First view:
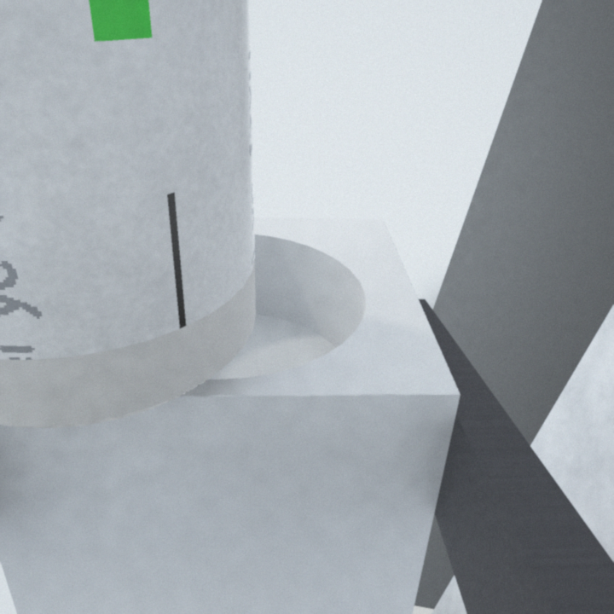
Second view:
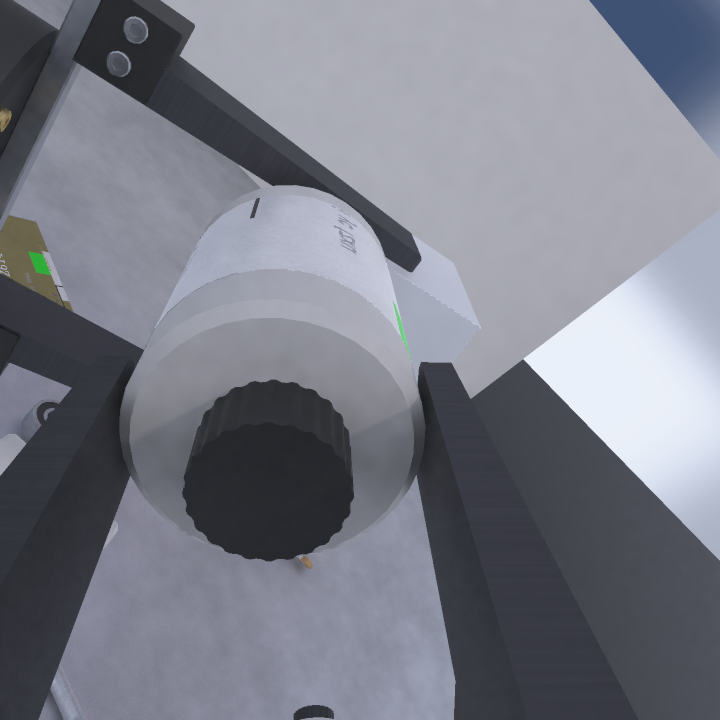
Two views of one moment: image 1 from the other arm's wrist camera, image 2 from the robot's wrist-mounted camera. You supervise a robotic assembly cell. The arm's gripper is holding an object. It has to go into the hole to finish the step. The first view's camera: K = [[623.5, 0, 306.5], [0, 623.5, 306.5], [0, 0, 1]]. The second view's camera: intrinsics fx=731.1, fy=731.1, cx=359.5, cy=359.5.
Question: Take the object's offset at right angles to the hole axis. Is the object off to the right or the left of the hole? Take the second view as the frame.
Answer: It's off to the left.
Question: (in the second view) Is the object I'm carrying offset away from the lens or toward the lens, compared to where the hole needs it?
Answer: It's offset toward the lens.
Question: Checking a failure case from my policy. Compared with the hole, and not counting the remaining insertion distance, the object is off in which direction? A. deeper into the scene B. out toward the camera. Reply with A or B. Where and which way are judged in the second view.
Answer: B
